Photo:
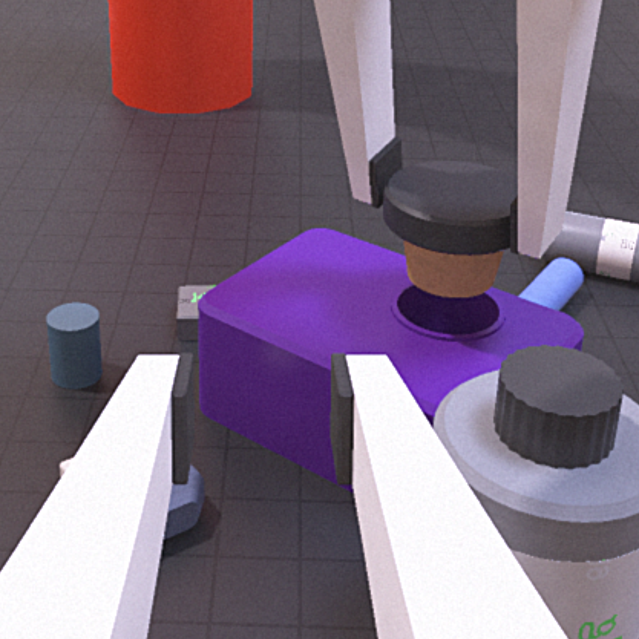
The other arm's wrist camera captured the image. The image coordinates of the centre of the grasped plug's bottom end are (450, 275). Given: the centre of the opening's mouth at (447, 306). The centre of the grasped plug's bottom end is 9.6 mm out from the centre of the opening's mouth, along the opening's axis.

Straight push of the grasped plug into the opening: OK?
Yes. It's lined up and straight, so guide it straight in.
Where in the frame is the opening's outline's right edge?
(499, 312)
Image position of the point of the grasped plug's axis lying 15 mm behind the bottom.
(455, 224)
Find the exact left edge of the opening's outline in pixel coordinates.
(397, 300)
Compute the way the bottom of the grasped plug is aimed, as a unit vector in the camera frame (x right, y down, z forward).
[-0.01, 0.92, 0.40]
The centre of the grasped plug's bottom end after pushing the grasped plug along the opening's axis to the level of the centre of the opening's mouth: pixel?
(447, 306)
